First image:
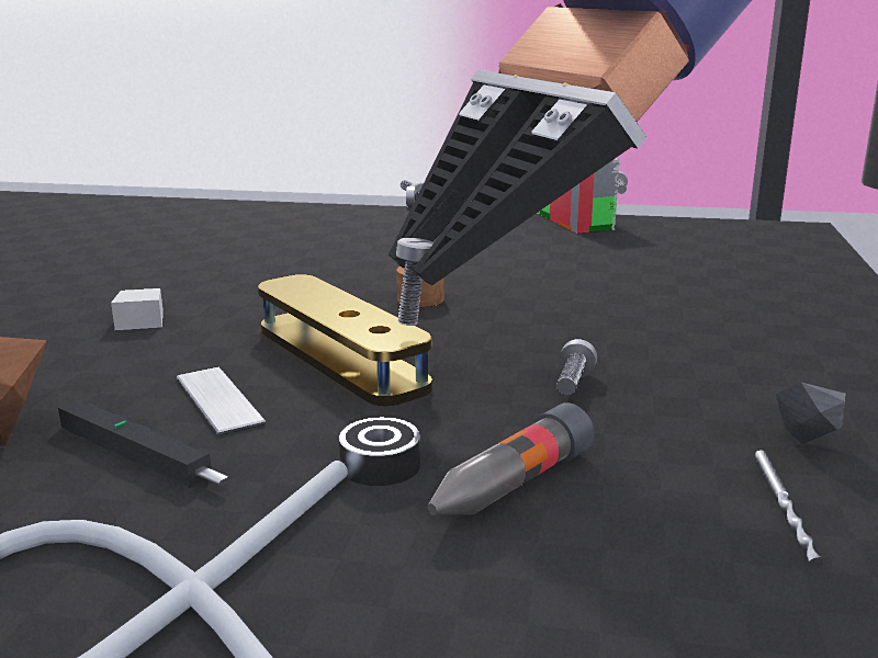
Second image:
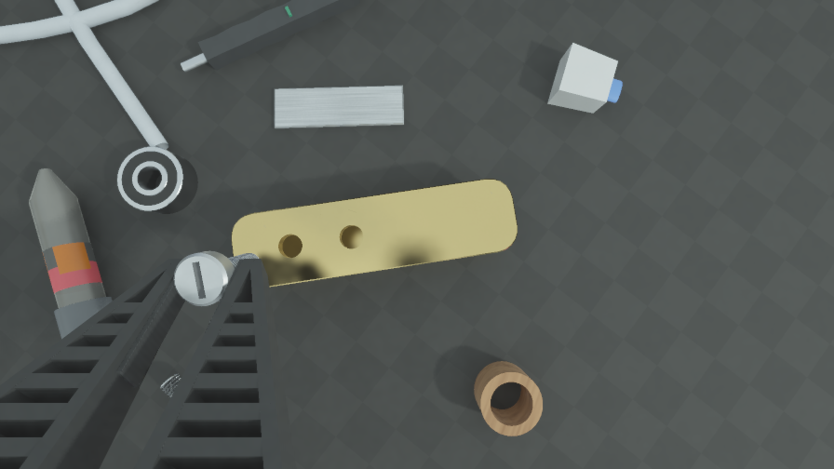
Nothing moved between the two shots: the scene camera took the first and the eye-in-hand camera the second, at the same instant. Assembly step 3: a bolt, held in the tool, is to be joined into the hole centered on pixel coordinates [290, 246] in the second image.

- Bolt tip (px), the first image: (407, 322)
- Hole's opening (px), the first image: (379, 329)
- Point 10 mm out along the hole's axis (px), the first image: (378, 306)
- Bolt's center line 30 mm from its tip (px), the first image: (416, 248)
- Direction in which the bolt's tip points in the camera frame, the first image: [-0.13, 0.95, 0.30]
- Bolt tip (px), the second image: (250, 263)
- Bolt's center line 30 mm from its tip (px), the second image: (204, 278)
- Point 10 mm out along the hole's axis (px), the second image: (281, 244)
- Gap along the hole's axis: 5.9 mm
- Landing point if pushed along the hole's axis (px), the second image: (257, 263)
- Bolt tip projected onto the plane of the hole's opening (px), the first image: (407, 336)
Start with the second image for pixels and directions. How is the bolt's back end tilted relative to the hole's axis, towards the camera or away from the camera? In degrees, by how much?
0 deg
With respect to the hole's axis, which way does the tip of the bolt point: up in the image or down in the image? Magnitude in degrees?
Up, 8 deg
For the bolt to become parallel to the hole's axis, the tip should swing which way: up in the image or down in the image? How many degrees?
Down, 8 deg
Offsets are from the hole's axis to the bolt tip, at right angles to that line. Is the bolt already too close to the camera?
No
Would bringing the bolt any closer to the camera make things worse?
No
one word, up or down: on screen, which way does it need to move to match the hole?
up
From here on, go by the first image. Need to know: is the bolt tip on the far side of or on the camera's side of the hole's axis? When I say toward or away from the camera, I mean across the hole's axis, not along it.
Camera's side
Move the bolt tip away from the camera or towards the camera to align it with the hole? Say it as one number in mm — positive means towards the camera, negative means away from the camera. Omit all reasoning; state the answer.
-8.7
